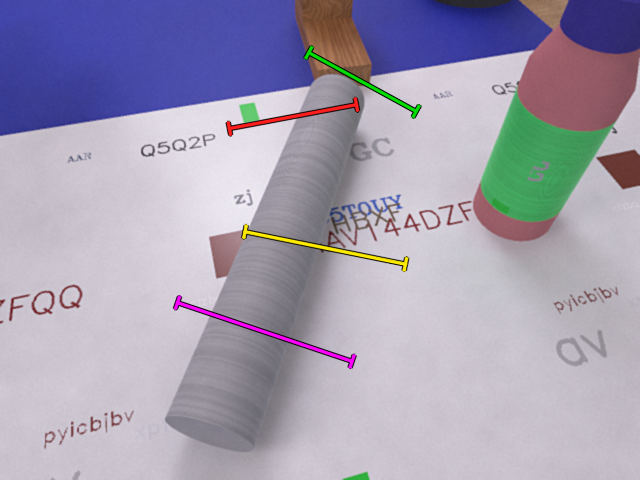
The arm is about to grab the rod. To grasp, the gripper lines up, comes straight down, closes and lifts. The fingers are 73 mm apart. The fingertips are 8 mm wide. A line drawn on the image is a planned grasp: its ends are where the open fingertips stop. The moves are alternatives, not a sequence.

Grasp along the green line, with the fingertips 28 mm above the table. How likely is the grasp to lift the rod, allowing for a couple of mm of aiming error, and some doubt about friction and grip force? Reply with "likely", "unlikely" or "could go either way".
unlikely

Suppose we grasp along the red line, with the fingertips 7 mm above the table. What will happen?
It slips out as the fingers close.

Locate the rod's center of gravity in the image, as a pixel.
(288, 227)
